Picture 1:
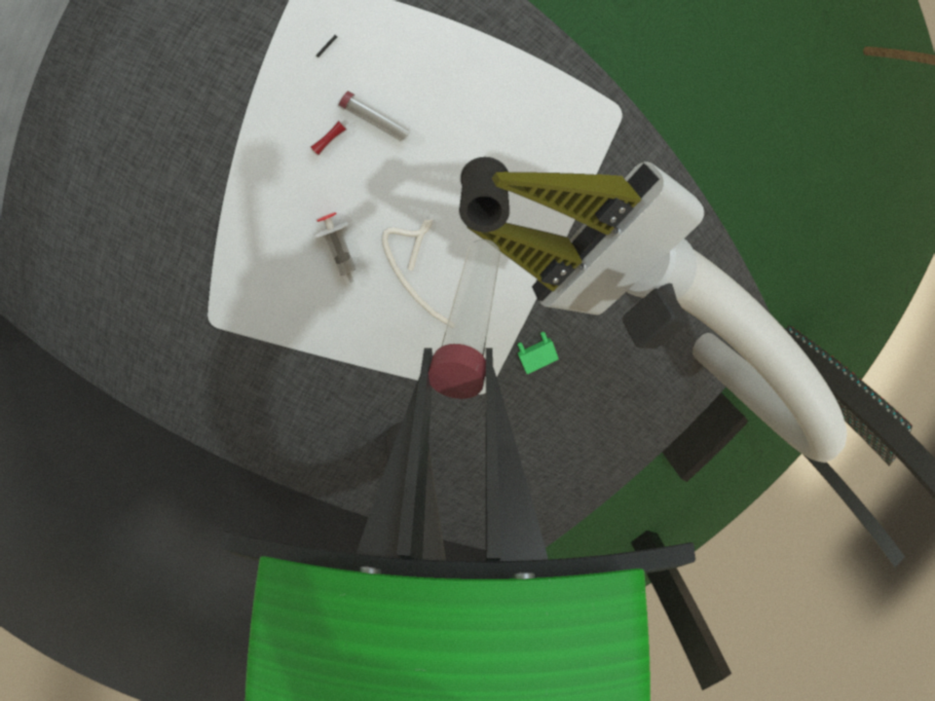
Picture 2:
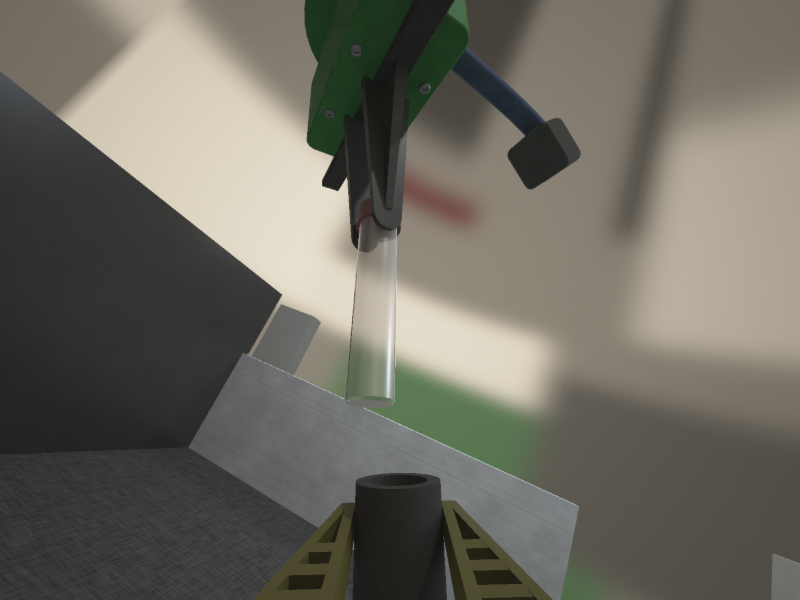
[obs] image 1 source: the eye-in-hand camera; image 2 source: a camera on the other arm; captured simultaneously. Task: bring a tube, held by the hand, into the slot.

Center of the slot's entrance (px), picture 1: [484, 211]
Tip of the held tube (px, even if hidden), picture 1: [484, 252]
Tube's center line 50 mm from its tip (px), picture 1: [468, 323]
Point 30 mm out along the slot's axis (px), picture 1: [483, 246]
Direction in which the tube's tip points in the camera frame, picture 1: [0.15, -0.72, 0.68]
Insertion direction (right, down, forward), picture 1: [0.04, -0.78, 0.62]
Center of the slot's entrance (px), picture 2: [398, 479]
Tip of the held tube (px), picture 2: [369, 404]
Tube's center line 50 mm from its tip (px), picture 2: [376, 268]
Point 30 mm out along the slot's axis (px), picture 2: [396, 377]
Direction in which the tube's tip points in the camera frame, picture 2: [-0.01, 0.88, -0.47]
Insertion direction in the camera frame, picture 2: [0.02, 0.94, -0.35]
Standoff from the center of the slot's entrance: 21.4 mm
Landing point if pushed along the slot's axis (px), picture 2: [368, 483]
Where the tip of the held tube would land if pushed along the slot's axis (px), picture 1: [484, 227]
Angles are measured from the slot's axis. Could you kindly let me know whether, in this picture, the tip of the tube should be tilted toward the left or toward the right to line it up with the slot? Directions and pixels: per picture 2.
The tip should be tilted toward the right.
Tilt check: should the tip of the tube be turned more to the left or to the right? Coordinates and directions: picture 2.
right
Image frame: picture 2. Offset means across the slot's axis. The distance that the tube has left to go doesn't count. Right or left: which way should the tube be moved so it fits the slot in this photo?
right
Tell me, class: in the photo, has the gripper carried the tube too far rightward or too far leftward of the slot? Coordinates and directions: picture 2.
It has carried it too far leftward.
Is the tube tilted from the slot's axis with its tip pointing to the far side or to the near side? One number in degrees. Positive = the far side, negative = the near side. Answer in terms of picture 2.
-8
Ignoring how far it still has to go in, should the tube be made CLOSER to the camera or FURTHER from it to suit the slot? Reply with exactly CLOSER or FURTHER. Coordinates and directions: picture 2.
FURTHER
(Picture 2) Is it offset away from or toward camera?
Toward
